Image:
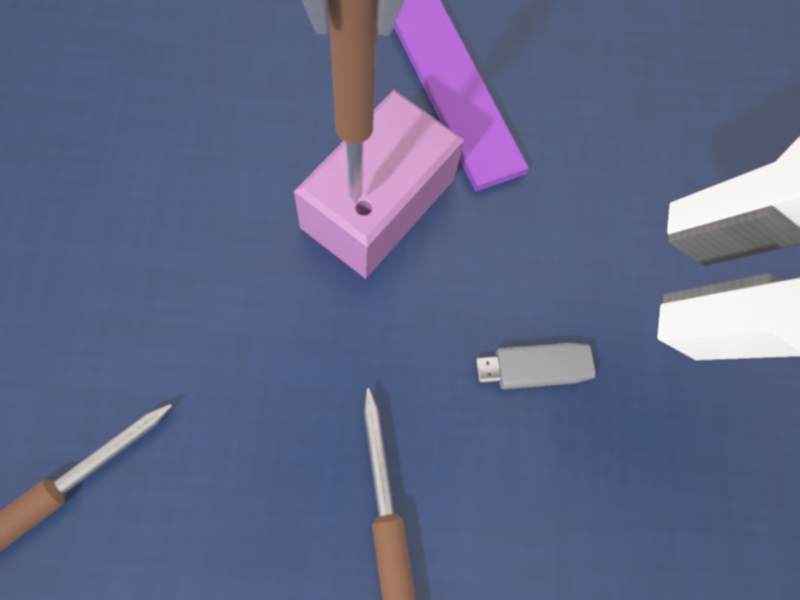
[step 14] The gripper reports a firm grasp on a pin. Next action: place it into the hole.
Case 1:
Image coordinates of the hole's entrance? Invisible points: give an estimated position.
[363, 207]
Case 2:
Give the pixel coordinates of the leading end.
[355, 202]
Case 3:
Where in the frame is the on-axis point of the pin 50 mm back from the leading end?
[354, 102]
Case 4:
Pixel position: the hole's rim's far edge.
[364, 199]
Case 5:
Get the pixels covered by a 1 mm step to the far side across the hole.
3.0
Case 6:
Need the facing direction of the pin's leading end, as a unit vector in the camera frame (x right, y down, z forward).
[-0.05, 0.31, 0.95]
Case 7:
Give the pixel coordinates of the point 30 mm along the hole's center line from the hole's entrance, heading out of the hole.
[365, 154]
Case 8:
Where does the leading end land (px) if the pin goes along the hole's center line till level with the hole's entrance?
[355, 210]
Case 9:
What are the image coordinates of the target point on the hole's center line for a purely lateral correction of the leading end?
[364, 199]
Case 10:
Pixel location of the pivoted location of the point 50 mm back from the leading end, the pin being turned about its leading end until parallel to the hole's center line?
[355, 99]
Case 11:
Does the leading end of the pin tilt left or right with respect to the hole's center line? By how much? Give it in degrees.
0 degrees
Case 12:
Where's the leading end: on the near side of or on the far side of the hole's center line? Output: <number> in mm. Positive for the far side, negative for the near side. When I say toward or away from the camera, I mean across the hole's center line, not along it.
-1
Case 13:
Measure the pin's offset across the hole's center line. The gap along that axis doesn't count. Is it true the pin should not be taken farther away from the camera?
No
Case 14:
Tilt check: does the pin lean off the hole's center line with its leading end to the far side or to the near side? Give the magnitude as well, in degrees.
Far side, 1 degree
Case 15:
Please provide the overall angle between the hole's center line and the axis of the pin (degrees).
1 degree
